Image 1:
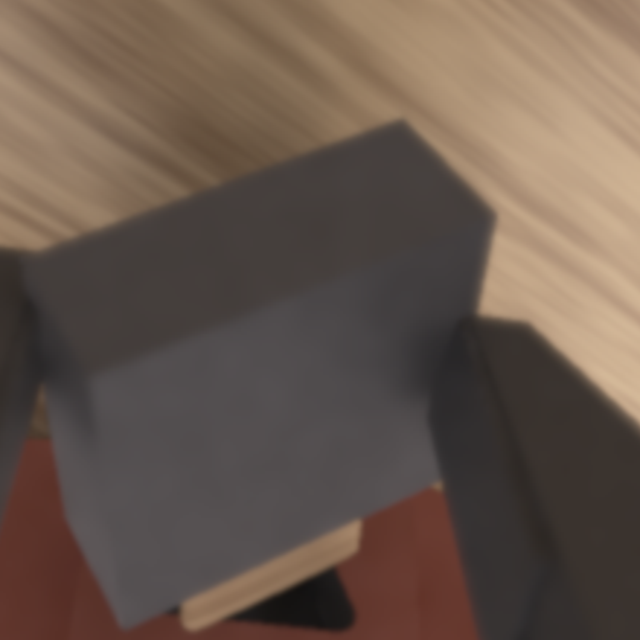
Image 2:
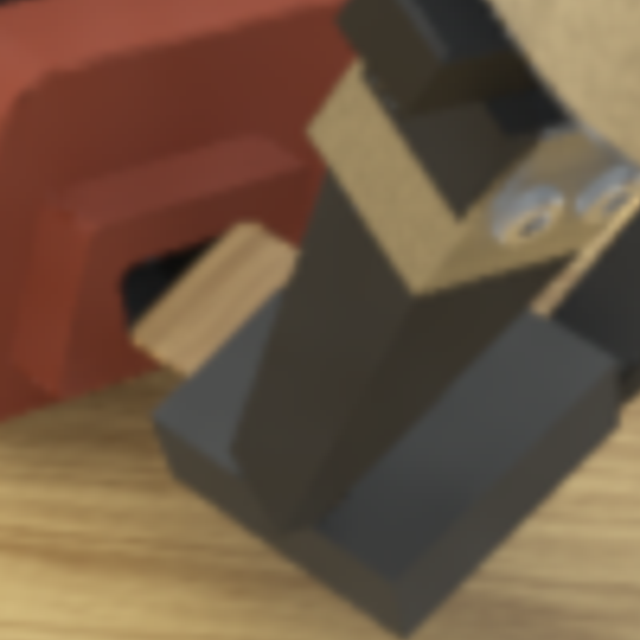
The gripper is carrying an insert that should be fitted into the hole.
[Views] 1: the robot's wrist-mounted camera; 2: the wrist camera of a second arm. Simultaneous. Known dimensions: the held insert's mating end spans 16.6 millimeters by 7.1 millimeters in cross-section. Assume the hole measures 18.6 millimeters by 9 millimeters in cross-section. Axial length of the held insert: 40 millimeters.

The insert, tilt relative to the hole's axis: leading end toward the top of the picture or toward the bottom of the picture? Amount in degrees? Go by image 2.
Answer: down, 2°
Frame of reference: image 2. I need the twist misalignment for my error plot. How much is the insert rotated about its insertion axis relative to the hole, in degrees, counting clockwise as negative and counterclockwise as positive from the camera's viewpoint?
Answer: 32°
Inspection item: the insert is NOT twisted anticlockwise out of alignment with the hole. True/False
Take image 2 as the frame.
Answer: False
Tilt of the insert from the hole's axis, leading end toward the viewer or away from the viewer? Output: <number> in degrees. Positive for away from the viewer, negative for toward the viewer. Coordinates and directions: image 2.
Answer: -4
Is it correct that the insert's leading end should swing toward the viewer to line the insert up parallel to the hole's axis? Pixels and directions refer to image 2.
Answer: no
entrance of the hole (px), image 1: (249, 574)
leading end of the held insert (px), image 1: (255, 560)
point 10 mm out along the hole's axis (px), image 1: (259, 512)
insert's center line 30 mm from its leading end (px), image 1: (259, 333)
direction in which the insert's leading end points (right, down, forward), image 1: [0.03, 0.71, 0.71]
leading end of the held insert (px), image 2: (192, 296)
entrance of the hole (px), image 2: (183, 283)
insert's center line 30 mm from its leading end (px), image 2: (427, 450)
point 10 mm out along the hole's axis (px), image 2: (252, 333)
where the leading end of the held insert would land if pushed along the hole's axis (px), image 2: (180, 287)
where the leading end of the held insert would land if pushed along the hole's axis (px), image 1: (253, 571)
